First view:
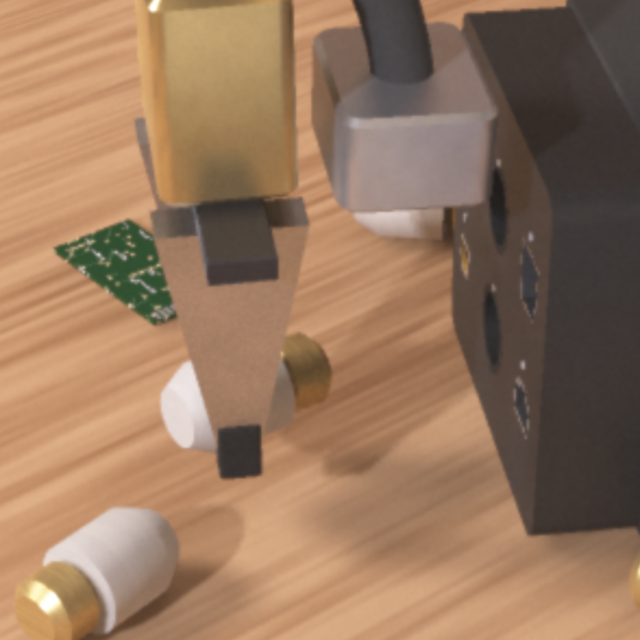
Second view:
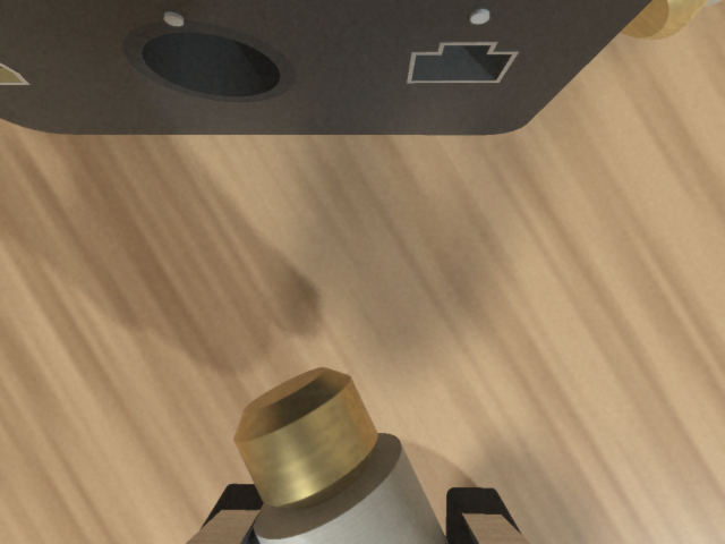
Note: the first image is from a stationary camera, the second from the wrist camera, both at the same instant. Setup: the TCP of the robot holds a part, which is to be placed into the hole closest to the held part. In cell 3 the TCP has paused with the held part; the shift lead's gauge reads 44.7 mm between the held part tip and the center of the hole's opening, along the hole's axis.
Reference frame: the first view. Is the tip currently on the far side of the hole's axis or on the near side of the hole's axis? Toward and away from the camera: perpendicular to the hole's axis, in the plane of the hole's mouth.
near side
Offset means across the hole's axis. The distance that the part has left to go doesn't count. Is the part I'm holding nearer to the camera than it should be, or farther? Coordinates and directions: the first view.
It's nearer than it should be.
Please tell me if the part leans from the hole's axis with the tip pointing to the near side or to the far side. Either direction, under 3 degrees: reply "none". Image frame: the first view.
far side
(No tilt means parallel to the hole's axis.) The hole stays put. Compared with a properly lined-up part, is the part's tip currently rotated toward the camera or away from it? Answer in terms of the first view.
The tip is rotated 22.2° away from the camera.
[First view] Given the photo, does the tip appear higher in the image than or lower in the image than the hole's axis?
lower
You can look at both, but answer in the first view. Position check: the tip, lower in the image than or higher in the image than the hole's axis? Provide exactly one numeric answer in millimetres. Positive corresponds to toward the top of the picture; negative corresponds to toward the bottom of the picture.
-5
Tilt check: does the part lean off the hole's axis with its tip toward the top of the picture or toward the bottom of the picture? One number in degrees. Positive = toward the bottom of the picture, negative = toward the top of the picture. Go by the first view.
-14.3
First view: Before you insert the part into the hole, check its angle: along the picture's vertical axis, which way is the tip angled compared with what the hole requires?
Up
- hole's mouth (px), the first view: [491, 329]
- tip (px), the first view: [317, 364]
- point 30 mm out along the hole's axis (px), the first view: [370, 338]
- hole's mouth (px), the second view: [214, 69]
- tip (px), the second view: [285, 388]
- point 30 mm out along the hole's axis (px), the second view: [213, 281]
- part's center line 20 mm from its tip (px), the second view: [347, 517]
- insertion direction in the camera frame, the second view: [0.01, -1.00, -0.02]
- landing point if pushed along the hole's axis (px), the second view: [288, 65]
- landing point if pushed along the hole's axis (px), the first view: [501, 350]
